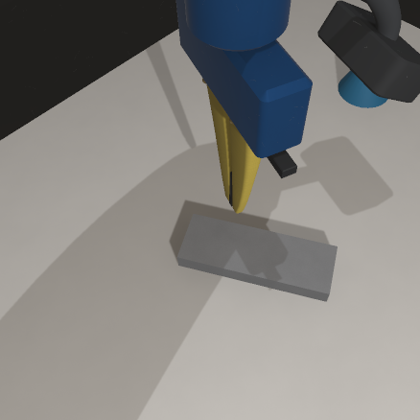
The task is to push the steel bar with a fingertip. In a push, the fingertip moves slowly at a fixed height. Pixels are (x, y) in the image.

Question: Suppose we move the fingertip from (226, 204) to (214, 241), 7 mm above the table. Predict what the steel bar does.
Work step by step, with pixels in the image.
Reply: In the image, it goes mostly down.
The center of mass is at (257, 256).
The push's line passes left of the center of mass.
Pushing down, left of the center of mass, turns it counterclockwise.
Answer: It slides, and turns counterclockwise by about 20° (seen from above).
